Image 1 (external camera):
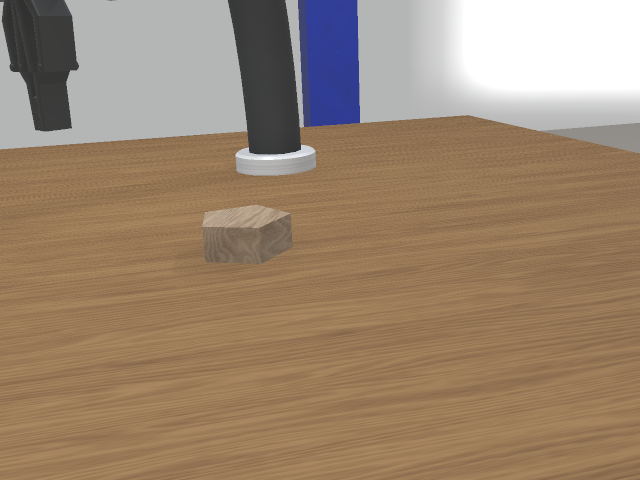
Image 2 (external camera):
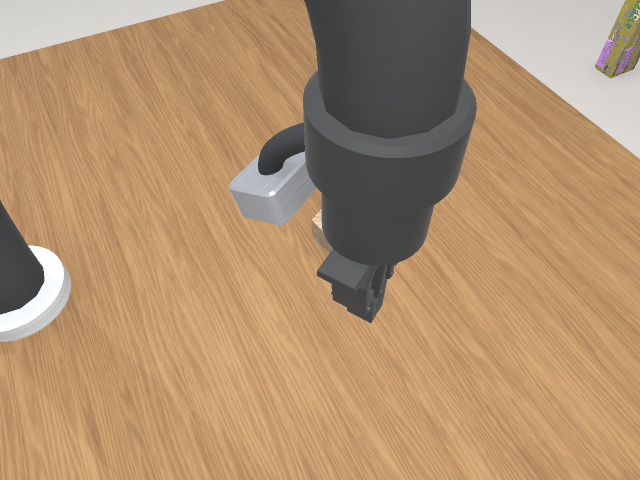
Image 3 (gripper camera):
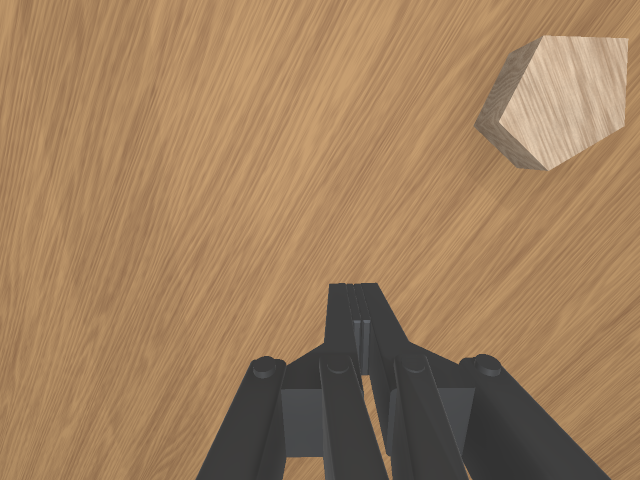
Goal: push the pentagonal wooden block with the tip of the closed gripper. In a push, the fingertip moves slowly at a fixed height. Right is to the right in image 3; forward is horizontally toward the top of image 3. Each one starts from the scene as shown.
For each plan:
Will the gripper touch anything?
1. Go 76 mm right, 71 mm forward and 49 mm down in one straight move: No
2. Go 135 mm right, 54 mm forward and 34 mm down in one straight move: No
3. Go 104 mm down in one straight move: Yes
